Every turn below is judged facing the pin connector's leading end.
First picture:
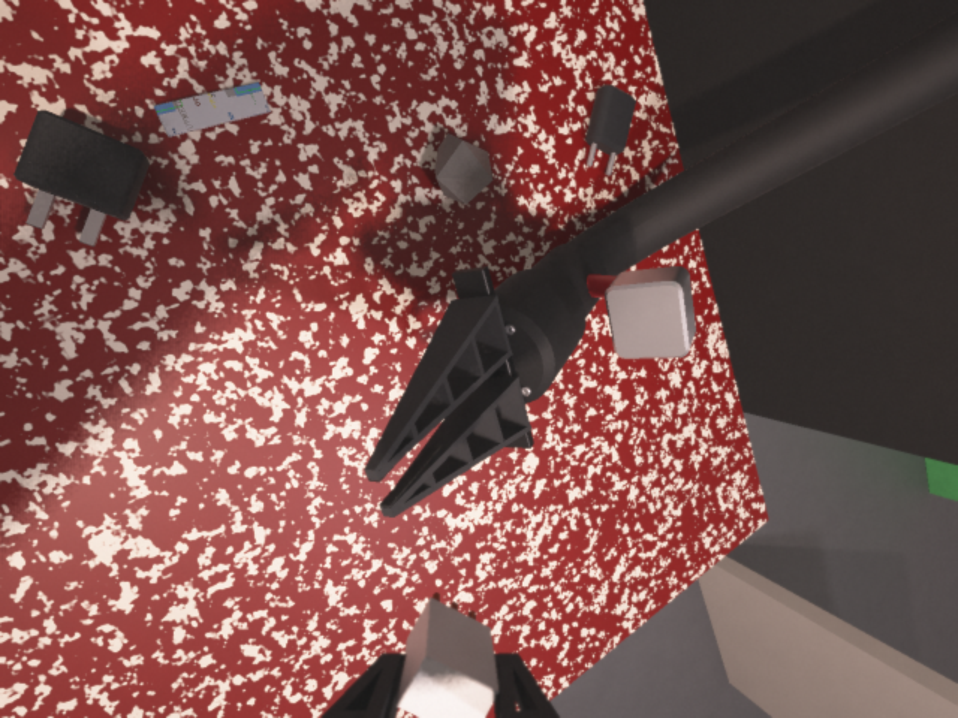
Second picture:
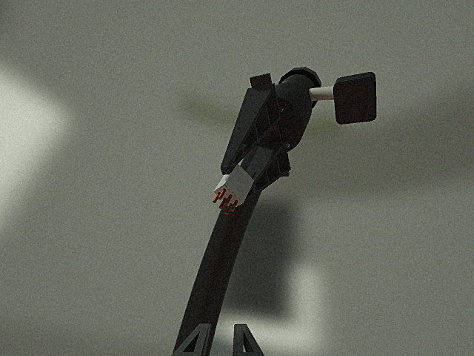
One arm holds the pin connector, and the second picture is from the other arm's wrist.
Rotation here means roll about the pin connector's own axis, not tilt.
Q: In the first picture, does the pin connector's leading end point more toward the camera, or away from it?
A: Away
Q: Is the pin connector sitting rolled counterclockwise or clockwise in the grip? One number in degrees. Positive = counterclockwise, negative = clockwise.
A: 29.4
